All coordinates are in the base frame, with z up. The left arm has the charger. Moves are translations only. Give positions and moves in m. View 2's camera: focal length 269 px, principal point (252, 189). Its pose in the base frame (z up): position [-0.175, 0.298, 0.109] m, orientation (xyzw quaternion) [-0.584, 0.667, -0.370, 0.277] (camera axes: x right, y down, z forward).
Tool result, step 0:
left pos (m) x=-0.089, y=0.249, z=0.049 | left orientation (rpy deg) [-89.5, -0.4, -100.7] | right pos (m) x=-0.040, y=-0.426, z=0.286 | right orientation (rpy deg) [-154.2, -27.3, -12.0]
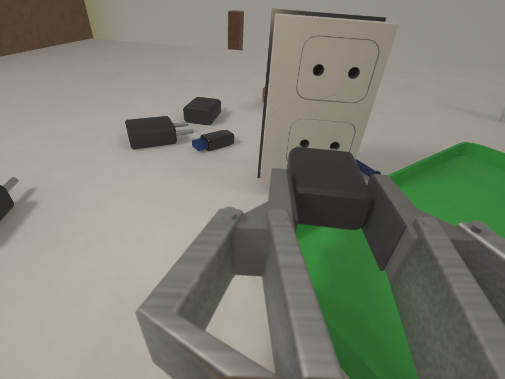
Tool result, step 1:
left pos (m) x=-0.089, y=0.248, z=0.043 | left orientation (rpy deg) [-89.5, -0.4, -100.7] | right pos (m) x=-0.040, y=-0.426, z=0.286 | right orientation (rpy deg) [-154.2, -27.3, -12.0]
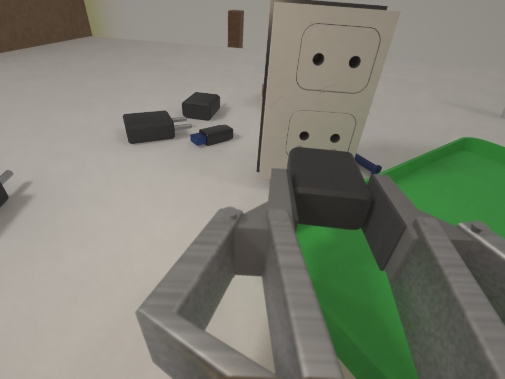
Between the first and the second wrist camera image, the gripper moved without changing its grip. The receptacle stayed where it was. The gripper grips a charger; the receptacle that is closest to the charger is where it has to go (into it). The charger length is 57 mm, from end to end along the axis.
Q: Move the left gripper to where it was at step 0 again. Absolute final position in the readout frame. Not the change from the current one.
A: x=-0.089, y=0.249, z=0.049

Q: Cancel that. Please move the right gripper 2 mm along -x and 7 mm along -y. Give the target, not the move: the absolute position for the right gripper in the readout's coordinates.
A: x=-0.042, y=-0.433, z=0.286

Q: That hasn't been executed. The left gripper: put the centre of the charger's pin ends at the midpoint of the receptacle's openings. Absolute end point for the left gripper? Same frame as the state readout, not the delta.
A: x=-0.074, y=0.240, z=0.044
